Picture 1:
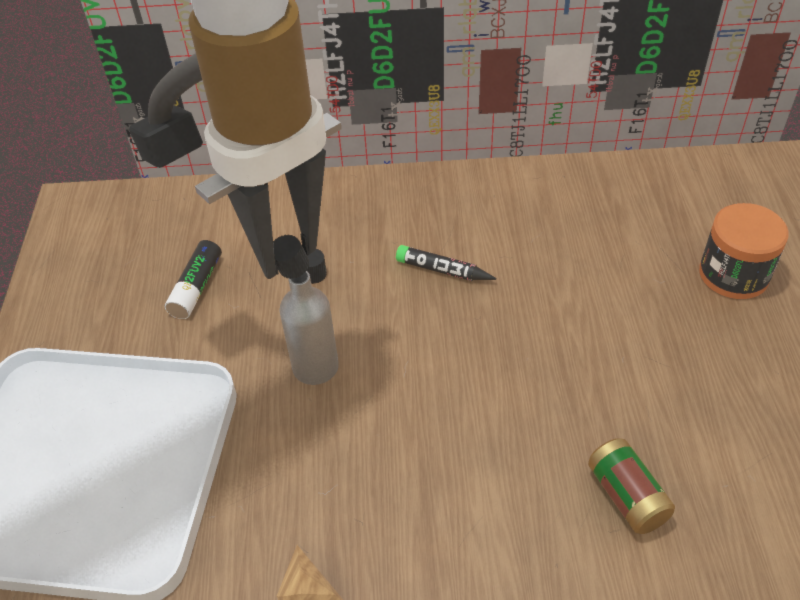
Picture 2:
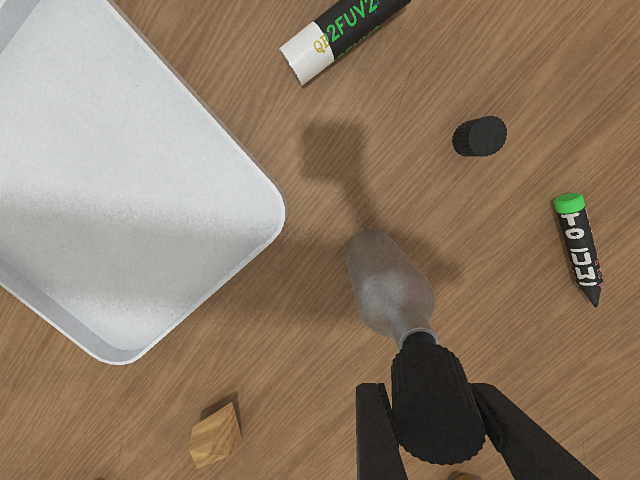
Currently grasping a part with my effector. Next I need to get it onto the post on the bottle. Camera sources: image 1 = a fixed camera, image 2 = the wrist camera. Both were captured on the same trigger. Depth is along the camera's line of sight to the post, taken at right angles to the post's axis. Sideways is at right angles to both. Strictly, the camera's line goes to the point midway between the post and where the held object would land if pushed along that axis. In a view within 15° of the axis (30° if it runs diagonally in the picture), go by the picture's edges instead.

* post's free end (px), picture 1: [298, 276]
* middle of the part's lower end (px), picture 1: [293, 265]
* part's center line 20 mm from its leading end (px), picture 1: [284, 248]
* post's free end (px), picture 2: [419, 346]
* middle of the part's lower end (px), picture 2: [426, 372]
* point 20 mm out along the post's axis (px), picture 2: [442, 390]
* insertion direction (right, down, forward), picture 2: [0.00, -0.27, 0.96]
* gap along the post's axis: 12.8 mm
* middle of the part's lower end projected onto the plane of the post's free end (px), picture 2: [413, 346]
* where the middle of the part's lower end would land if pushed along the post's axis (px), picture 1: [296, 278]
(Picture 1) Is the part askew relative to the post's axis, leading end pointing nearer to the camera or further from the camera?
further
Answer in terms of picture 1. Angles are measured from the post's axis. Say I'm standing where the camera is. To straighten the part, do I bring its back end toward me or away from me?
Away
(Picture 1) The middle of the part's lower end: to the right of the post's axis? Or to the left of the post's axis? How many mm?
left, 1.9 mm
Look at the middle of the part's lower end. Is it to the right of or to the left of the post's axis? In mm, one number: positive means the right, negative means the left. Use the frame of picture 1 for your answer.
-1.9
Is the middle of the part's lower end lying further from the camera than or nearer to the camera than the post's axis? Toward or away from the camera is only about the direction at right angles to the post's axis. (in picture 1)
nearer
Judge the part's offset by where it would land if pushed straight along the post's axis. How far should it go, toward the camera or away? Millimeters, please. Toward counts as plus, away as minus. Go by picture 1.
-1.0 mm
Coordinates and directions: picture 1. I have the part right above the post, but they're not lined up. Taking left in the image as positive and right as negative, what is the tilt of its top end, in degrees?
11°
